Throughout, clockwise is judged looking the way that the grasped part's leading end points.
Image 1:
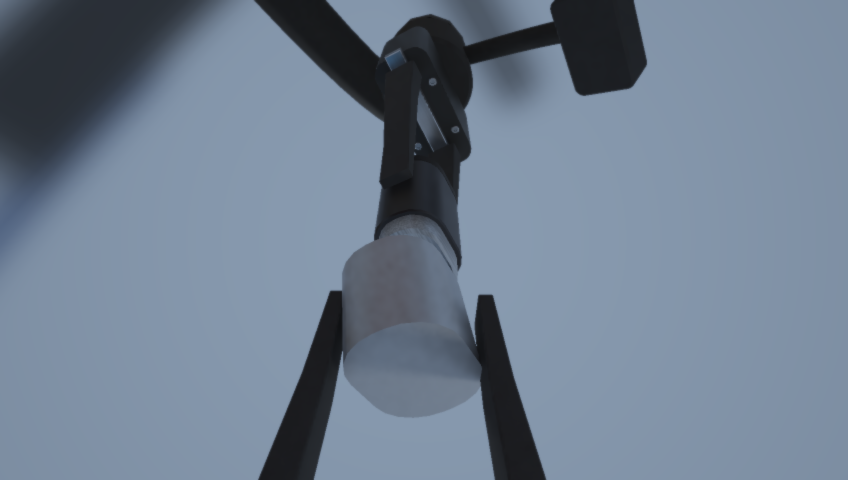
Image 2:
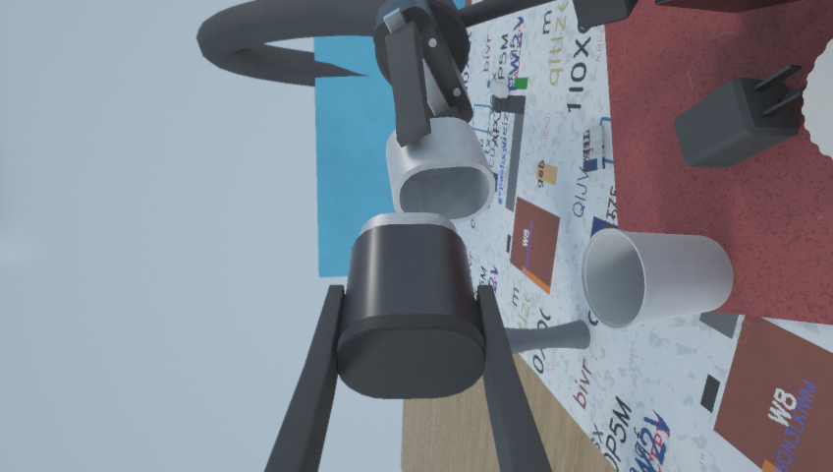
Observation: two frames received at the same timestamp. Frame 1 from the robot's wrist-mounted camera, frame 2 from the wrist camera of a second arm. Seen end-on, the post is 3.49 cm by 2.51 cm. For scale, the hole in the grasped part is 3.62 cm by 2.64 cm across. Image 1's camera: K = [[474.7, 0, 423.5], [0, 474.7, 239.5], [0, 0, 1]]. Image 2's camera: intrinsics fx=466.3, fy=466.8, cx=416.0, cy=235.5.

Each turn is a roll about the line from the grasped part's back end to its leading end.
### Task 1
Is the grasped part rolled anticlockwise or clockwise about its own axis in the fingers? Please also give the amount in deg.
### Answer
27° anticlockwise
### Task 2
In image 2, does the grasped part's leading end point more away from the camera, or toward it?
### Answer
toward
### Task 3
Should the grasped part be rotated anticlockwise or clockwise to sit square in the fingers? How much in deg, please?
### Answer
27° clockwise
